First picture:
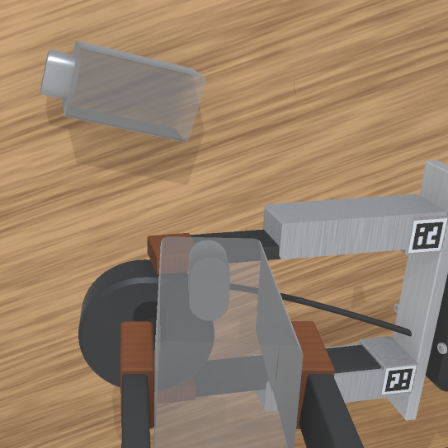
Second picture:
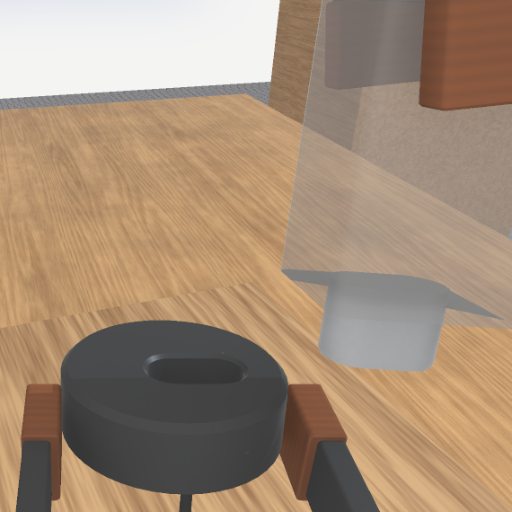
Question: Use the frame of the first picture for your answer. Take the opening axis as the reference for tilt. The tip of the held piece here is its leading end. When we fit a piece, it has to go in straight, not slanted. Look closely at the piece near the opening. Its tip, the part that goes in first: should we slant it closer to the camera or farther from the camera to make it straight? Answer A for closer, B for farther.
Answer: A
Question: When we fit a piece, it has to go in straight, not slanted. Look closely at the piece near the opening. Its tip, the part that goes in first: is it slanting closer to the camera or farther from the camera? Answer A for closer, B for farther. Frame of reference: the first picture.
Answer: B
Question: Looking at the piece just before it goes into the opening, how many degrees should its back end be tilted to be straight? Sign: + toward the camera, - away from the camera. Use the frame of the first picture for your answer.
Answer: -5°
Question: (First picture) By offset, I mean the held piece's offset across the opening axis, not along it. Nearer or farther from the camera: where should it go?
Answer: farther
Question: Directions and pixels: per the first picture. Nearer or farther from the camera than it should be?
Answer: nearer
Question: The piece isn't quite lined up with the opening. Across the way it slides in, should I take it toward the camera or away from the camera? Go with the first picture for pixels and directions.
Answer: away
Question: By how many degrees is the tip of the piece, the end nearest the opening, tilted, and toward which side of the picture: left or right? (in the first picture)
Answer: 4° to the right
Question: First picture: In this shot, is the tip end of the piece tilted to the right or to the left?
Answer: It's tilted to the right.
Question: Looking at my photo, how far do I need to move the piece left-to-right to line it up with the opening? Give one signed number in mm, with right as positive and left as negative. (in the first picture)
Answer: -24.9 mm
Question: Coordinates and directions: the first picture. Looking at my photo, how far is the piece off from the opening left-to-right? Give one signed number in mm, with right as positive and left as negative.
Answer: +24.9 mm
